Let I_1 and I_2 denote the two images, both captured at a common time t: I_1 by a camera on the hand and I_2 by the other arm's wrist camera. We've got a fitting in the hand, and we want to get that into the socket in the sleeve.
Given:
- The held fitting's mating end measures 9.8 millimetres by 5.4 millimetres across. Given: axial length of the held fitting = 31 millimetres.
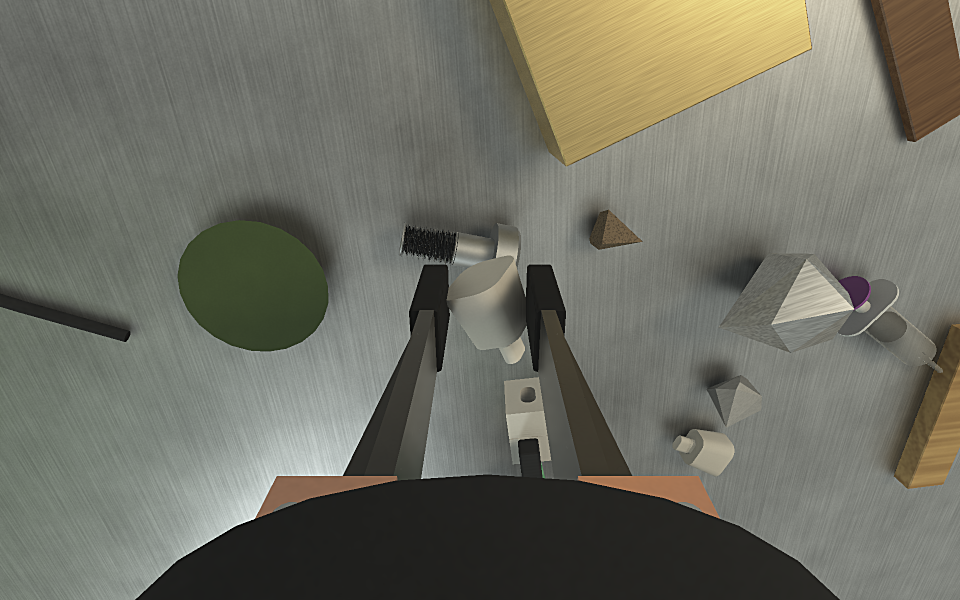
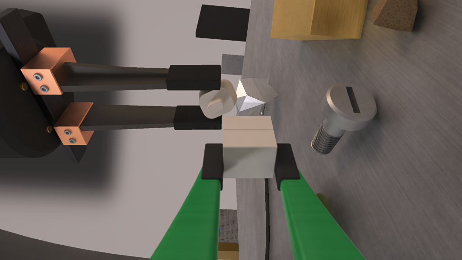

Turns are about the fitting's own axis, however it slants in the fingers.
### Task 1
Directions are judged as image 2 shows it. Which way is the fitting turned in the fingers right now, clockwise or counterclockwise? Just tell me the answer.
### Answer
counterclockwise
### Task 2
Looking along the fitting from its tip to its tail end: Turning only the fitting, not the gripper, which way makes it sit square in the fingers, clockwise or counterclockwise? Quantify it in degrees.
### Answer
24° clockwise
